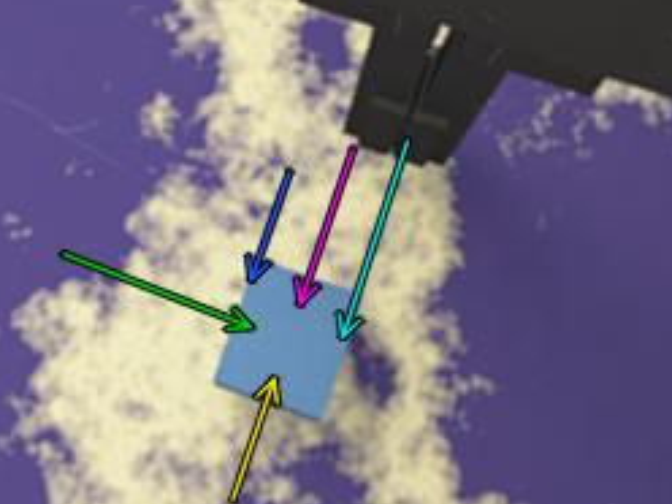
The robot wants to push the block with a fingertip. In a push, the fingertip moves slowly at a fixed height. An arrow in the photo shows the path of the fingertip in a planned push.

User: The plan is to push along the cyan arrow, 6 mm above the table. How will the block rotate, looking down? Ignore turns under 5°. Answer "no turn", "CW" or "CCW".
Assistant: CW
